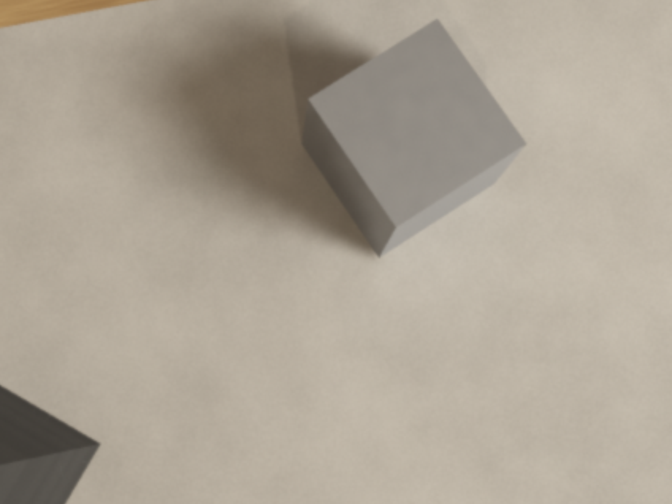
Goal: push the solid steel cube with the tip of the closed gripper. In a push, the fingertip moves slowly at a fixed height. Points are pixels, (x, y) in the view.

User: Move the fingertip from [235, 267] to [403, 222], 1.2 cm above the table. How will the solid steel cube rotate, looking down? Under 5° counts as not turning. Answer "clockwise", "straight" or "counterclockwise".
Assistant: counterclockwise
